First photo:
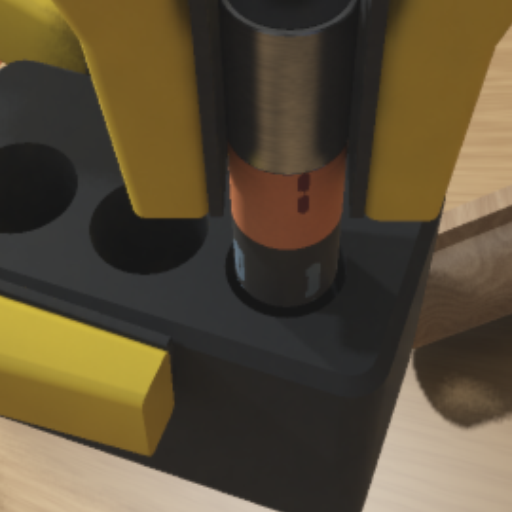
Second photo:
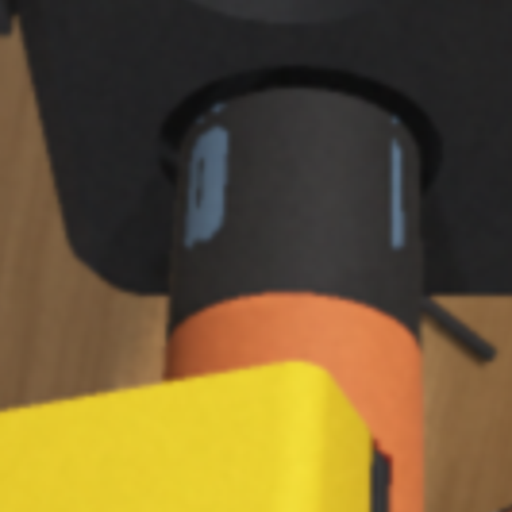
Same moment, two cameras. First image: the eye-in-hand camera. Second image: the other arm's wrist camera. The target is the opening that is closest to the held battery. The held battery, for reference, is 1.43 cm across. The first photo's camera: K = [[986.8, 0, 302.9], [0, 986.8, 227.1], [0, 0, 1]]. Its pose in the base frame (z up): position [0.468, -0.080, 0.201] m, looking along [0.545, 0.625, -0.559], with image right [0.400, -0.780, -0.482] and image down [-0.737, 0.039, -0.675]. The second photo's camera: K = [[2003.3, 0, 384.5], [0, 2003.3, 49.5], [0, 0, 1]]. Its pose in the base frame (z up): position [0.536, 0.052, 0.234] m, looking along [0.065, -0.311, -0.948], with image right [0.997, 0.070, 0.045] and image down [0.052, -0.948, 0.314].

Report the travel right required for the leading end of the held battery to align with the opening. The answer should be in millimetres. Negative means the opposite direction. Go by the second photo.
0.0
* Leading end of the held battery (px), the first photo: (286, 264)
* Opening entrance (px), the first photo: (286, 265)
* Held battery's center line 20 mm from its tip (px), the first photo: (287, 174)
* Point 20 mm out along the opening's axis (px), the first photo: (287, 175)
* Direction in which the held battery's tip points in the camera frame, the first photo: [-0.02, 0.59, 0.81]
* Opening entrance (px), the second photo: (300, 154)
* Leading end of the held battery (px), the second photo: (299, 156)
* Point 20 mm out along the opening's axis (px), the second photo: (290, 457)
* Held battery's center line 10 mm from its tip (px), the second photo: (295, 299)
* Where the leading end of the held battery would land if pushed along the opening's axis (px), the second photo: (300, 154)
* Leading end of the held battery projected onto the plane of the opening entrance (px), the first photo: (286, 265)
